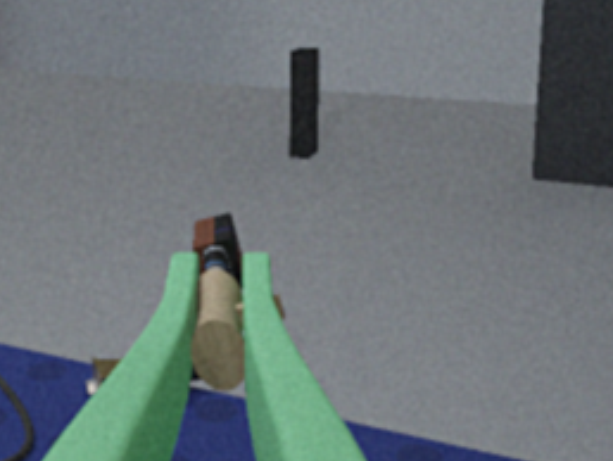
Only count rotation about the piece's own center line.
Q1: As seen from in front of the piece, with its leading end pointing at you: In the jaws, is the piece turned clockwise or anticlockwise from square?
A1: Clockwise
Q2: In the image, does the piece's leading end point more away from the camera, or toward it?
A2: Away
